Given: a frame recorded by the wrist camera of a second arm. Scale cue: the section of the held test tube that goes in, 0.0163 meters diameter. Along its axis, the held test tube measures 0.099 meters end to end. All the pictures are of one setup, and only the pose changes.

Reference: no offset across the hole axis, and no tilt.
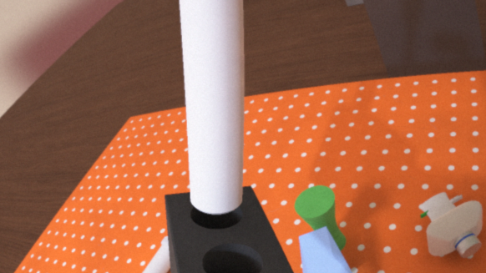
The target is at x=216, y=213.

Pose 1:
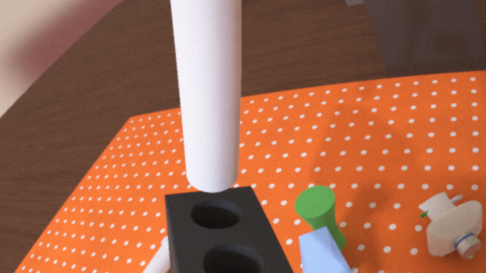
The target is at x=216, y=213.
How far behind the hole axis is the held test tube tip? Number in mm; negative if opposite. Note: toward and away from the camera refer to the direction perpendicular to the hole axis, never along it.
4.6
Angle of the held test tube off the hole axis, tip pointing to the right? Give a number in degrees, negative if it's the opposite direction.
0
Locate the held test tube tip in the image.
x=212, y=175

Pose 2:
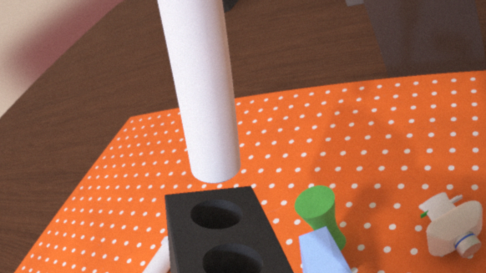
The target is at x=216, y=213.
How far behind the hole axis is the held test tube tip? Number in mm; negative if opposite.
9.9
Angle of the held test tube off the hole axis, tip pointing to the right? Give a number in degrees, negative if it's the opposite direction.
6
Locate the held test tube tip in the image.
x=216, y=168

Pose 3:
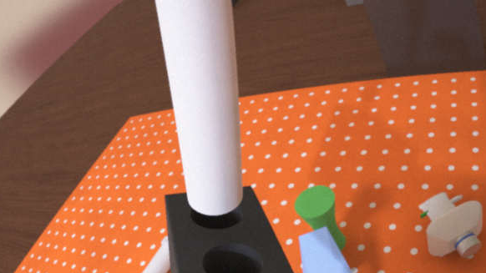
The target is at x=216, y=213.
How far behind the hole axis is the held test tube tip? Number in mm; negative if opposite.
-6.1
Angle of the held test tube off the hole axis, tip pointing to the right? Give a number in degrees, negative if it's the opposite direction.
3
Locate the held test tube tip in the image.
x=215, y=197

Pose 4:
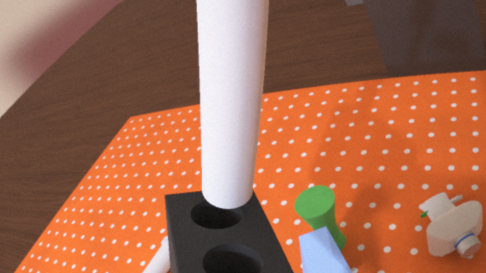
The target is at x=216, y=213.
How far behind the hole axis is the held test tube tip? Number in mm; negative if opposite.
4.9
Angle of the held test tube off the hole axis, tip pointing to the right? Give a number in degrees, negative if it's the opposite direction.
-1
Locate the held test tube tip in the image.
x=227, y=191

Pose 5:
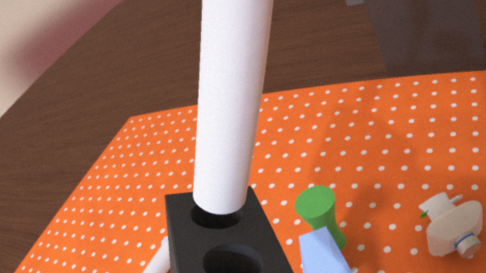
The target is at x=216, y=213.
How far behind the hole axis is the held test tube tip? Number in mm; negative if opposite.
-1.5
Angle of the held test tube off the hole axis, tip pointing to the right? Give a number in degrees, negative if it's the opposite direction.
-5
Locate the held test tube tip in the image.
x=219, y=198

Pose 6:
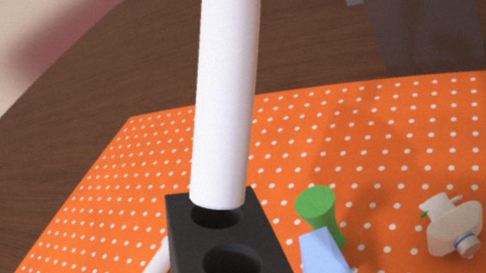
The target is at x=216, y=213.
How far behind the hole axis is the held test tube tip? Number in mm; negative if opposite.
-6.9
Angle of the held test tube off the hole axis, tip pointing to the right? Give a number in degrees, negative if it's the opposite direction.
-5
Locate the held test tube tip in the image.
x=216, y=201
